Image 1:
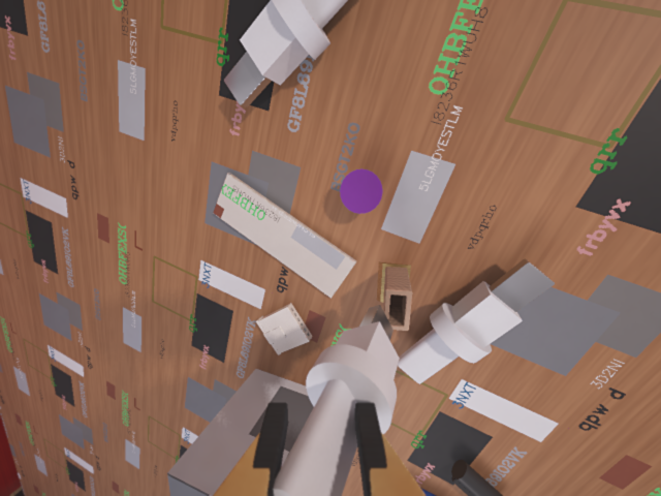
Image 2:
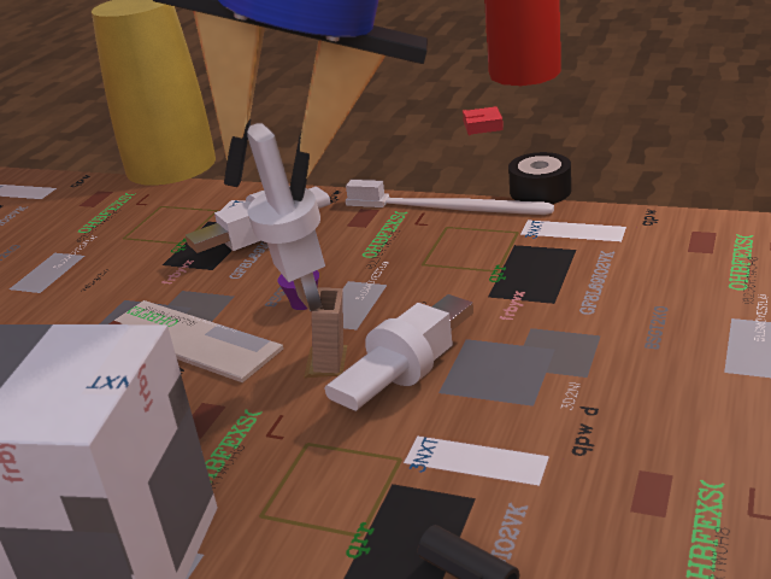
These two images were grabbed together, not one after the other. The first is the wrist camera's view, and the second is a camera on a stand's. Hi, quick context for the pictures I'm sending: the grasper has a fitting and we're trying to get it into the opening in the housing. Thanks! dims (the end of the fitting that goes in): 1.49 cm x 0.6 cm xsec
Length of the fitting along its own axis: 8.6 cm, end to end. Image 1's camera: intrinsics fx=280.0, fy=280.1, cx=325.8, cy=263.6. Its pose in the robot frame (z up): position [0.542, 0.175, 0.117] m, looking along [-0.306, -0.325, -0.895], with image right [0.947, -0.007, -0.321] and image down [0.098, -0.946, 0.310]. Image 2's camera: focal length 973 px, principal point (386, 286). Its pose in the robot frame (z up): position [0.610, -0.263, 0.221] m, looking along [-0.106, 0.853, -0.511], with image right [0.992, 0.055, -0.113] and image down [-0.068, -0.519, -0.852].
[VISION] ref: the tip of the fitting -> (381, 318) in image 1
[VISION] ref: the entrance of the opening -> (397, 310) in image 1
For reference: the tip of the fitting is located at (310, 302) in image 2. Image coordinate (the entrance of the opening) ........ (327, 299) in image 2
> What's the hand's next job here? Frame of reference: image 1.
Tilt the fitting's tail end 12 deg to the right and 3 deg toward the viewer, pivoting on its tip. Twist it 29 deg clockwise, as seen from its tail end. Shift the fitting 8 mm to the right and 4 mm toward the viewer. Then guide it straight in.
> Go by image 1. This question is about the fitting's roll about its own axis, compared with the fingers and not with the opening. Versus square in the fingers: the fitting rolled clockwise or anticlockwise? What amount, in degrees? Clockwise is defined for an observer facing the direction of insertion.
31 deg anticlockwise
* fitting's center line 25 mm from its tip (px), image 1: (367, 351)
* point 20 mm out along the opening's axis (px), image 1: (399, 334)
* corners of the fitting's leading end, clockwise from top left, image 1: (369, 307), (380, 304), (393, 329), (382, 331)
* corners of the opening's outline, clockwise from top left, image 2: (321, 289), (337, 290), (333, 309), (316, 309)
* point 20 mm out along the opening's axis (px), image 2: (326, 261)
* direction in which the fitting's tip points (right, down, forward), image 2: [0.19, 0.80, 0.56]
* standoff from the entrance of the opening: 1 mm
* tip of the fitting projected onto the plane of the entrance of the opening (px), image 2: (310, 303)
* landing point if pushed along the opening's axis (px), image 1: (381, 317)
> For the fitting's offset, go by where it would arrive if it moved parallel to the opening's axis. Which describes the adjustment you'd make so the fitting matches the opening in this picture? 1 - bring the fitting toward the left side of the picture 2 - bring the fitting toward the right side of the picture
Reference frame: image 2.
2
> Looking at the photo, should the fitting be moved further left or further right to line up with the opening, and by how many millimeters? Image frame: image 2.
Further right, 8 mm
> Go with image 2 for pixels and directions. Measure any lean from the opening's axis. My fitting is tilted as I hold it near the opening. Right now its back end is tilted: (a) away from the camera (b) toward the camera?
b
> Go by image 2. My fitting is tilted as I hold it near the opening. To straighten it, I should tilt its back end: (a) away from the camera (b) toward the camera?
a
